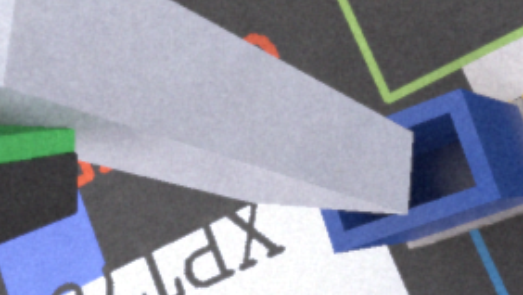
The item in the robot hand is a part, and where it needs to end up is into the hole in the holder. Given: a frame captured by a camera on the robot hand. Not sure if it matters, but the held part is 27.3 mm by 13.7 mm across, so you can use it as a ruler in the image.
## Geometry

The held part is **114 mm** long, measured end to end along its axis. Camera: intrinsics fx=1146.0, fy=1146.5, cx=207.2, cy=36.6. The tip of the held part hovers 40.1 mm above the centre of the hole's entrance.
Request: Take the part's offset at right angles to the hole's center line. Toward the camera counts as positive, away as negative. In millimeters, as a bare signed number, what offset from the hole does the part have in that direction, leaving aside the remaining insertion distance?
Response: 0.9
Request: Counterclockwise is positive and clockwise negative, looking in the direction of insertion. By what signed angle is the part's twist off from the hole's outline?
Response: -22°
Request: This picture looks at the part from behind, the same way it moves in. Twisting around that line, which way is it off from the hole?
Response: Clockwise.
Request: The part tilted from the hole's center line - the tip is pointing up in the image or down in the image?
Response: Down
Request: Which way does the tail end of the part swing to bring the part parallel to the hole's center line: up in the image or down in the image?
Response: Down
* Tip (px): (332, 169)
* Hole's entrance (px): (396, 172)
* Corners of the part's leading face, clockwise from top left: (263, 126), (412, 132), (407, 214), (256, 203)
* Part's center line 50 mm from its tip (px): (206, 122)
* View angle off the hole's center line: 17 degrees
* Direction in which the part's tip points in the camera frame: [0.43, 0.22, 0.87]
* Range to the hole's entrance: 23.8 cm
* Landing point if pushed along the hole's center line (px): (400, 171)
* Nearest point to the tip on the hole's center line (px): (327, 171)
